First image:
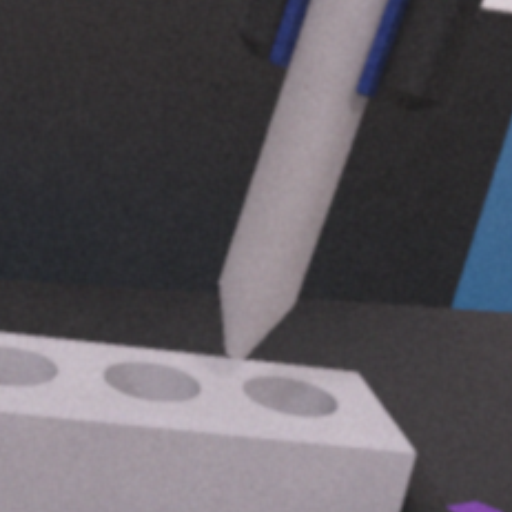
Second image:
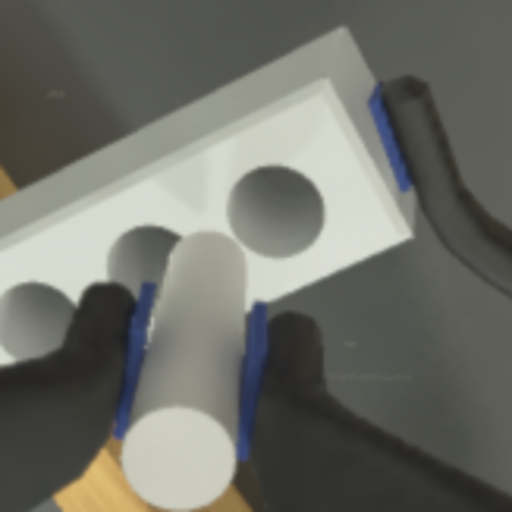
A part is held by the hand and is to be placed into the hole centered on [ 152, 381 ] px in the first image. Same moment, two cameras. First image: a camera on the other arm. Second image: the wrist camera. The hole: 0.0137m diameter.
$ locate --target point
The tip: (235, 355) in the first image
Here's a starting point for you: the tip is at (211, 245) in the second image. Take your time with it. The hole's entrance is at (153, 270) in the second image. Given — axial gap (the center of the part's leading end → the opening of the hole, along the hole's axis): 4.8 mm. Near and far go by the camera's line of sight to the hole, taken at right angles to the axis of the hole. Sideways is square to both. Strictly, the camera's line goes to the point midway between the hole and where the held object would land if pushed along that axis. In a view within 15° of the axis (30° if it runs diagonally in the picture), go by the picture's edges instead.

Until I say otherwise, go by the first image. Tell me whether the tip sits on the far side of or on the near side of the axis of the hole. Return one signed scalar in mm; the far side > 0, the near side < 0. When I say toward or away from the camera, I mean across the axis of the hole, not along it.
3.0

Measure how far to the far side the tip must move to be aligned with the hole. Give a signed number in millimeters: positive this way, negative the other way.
-3.0

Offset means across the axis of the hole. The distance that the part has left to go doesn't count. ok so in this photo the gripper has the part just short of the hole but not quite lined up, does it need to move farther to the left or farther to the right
farther to the left

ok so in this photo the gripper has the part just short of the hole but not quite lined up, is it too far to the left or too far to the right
too far to the right

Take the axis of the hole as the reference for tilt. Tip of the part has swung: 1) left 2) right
1
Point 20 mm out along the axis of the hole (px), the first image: (175, 240)
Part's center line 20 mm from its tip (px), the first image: (282, 217)
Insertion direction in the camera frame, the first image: [-0.15, 0.92, 0.37]
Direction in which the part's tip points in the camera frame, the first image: [-0.28, 0.89, 0.36]
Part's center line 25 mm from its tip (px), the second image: (201, 313)
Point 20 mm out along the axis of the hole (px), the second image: (120, 329)
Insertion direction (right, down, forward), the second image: [0.15, -0.31, 0.94]
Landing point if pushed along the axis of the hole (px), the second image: (217, 233)
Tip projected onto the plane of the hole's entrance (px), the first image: (228, 386)

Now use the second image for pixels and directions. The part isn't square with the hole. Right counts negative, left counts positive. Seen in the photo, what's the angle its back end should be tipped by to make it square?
5°

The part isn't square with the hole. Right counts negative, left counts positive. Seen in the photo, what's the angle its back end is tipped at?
-5°

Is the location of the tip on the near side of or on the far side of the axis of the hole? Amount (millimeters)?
9.5 mm to the near side
